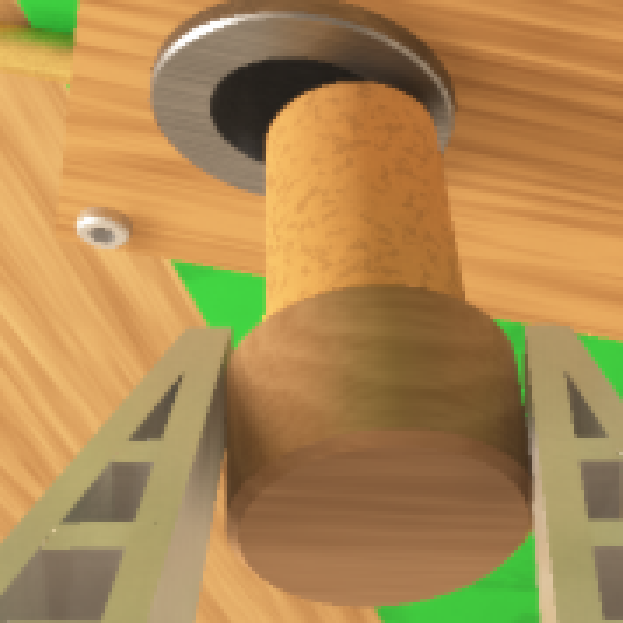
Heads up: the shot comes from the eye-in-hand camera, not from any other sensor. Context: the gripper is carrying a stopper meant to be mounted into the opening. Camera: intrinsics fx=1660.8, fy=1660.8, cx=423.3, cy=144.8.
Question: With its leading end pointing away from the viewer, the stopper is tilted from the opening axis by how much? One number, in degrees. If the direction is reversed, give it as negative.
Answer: 9

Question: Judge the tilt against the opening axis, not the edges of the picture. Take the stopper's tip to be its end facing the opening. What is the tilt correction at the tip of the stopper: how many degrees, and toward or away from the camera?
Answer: 9° toward the camera

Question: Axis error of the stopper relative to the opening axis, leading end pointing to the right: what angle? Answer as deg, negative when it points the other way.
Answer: -8

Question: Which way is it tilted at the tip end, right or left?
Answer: left
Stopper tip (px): (352, 144)
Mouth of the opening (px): (301, 117)
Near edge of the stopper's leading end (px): (359, 81)
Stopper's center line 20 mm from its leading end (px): (364, 296)
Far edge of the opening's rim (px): (295, 170)
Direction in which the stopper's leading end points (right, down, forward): [-0.09, -0.70, 0.71]
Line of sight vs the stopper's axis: 45°
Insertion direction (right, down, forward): [0.07, -0.80, 0.60]
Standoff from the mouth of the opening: 3.1 mm
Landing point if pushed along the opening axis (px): (355, 120)
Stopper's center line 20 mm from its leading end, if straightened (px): (332, 314)
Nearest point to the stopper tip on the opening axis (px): (298, 141)
